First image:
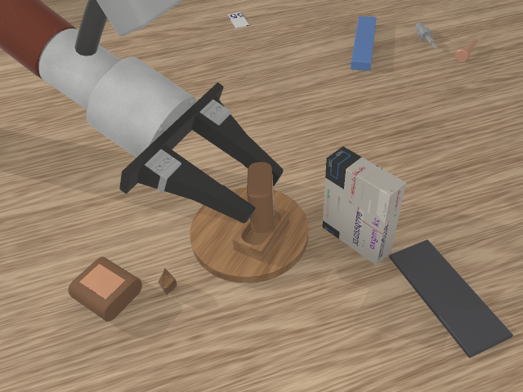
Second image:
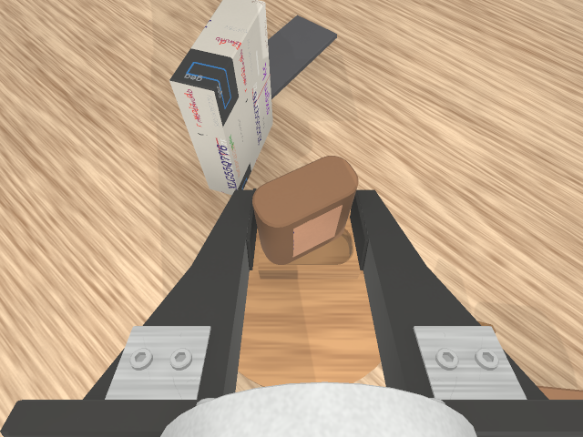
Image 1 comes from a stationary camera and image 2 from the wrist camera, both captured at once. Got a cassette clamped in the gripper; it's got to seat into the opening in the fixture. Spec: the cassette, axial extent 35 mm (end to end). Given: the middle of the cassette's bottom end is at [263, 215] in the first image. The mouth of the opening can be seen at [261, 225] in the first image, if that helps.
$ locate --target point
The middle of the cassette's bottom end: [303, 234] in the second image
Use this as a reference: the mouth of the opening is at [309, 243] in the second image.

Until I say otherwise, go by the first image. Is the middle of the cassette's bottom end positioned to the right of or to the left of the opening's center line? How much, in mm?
1.7 mm right
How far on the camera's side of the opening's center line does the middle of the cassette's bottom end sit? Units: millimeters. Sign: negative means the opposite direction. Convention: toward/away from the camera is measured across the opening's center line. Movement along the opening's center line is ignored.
-2.2
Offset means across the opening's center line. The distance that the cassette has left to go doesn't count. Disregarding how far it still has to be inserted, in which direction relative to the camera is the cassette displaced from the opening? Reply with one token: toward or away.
away
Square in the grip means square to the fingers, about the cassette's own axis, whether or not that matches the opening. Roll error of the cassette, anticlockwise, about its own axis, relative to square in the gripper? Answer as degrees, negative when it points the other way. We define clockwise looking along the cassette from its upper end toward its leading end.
28.4
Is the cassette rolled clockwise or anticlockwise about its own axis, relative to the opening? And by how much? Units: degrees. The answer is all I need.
28.4 degrees anticlockwise
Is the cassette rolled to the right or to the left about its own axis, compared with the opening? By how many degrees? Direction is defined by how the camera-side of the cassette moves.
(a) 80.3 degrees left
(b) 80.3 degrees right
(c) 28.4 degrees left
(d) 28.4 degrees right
d
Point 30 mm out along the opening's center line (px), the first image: [259, 195]
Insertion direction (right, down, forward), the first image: [0.05, 0.70, 0.71]
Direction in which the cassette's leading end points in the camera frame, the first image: [0.07, 0.71, 0.70]
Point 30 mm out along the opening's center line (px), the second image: [313, 207]
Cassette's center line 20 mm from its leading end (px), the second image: [304, 211]
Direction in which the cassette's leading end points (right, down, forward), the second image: [0.00, 0.44, 0.90]
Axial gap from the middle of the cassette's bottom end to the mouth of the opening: 8.1 mm
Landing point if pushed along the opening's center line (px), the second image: [302, 242]
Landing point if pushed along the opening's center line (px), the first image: [263, 223]
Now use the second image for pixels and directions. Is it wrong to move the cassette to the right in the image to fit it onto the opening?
No
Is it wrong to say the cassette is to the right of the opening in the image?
Yes
